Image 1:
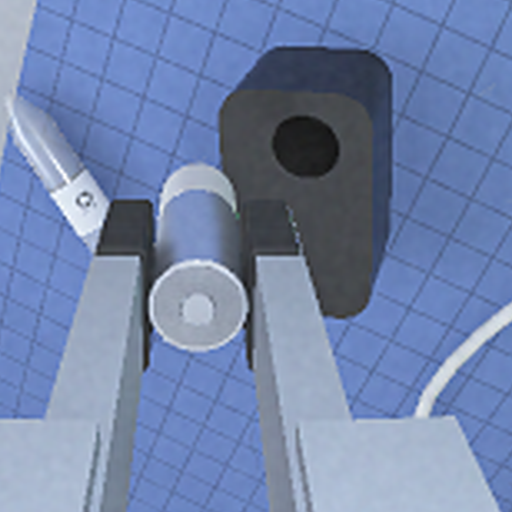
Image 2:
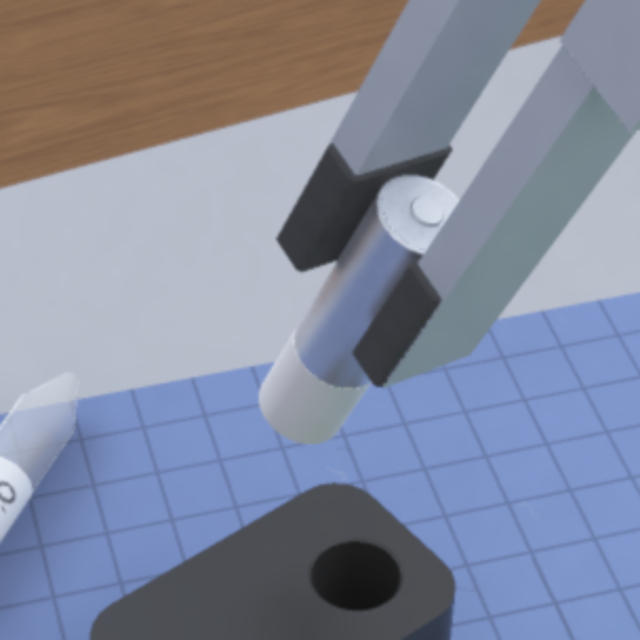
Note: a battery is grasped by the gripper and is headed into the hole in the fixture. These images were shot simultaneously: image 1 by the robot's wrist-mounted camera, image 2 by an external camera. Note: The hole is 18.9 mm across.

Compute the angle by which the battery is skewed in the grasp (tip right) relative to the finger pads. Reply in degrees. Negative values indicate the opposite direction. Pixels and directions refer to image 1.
0
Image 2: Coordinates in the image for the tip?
(300, 407)
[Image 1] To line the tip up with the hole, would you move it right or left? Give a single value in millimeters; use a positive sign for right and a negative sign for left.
+19.3
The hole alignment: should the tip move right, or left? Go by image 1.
Right
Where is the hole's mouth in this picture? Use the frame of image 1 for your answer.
(305, 148)
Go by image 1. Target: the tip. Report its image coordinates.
(198, 199)
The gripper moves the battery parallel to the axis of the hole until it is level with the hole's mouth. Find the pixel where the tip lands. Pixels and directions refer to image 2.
(299, 518)
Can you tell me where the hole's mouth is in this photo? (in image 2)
(356, 573)
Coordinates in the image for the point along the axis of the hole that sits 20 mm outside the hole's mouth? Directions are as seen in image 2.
(358, 510)
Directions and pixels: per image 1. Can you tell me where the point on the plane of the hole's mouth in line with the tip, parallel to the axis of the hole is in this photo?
(238, 143)
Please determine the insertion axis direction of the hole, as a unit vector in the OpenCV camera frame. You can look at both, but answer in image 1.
[0.33, -0.45, 0.83]
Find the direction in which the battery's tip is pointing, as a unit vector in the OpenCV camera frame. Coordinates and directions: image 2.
[-0.32, 0.54, 0.78]
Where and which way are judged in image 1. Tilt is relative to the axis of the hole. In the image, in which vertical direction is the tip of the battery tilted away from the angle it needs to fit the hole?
Down
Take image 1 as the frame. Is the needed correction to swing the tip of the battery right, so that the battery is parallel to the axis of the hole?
Yes
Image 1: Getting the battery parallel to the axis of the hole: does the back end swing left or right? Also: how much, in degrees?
19 deg left
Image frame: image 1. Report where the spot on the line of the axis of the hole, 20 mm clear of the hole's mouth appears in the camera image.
(287, 180)
